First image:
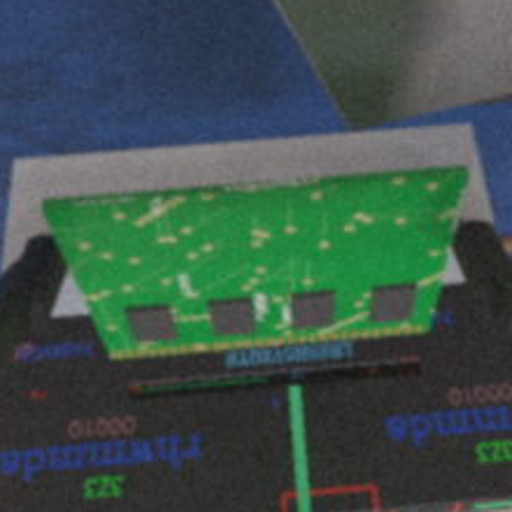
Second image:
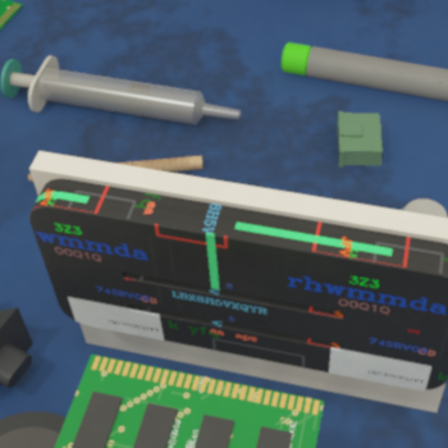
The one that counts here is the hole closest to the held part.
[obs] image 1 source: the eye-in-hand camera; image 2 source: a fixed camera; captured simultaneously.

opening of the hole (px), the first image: (274, 379)
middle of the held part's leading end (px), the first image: (270, 341)
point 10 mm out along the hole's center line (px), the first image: (273, 363)
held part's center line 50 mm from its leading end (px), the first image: (260, 224)
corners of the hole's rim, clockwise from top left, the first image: (128, 385), (418, 359), (420, 373), (128, 399)
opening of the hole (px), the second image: (230, 295)
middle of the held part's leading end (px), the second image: (205, 378)
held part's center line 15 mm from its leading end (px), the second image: (189, 435)
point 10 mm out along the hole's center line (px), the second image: (220, 327)
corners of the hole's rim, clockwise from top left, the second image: (121, 272), (342, 312), (342, 318), (122, 278)
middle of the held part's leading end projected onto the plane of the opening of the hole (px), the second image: (230, 293)
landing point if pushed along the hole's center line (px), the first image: (274, 383)

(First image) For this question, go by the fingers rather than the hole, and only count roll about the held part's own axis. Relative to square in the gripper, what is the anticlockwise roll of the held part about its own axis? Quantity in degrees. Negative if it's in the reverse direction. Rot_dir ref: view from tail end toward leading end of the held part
+2

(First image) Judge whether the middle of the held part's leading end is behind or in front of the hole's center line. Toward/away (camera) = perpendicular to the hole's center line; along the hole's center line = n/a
in front

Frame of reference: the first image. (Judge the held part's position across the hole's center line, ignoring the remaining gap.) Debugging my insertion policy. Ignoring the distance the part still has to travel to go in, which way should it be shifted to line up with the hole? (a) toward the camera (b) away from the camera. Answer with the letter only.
b

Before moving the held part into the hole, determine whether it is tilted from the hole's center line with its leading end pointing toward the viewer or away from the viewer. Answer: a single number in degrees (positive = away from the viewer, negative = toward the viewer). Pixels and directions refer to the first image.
0

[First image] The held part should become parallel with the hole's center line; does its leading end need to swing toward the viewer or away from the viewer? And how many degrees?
0°

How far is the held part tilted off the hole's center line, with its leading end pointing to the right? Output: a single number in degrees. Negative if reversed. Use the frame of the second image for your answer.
0
